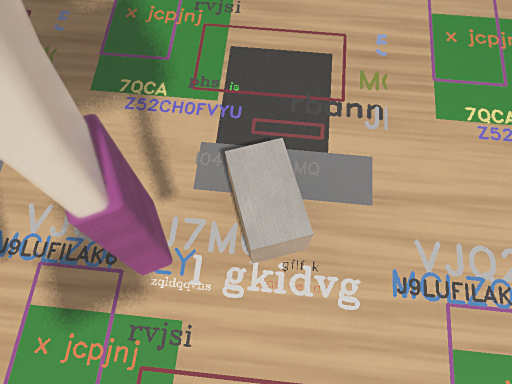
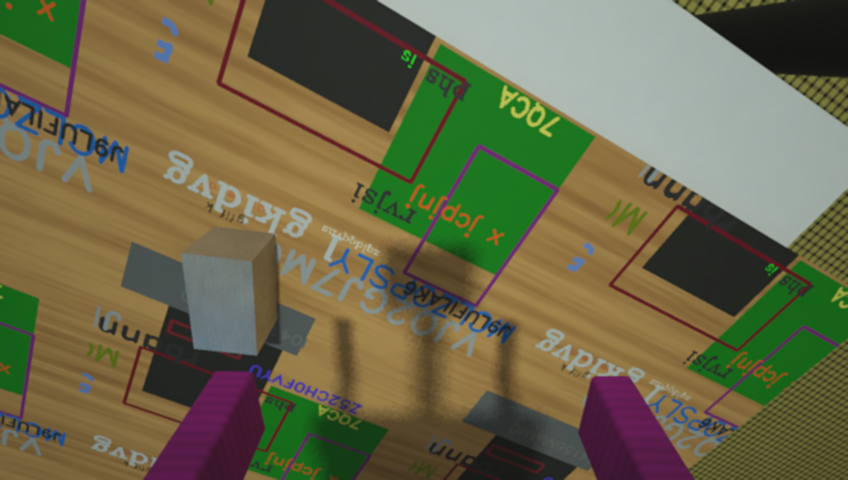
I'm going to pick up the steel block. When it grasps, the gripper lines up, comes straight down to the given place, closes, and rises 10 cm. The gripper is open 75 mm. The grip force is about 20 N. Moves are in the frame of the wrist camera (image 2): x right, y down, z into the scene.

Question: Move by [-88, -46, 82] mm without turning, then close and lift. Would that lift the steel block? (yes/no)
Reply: no
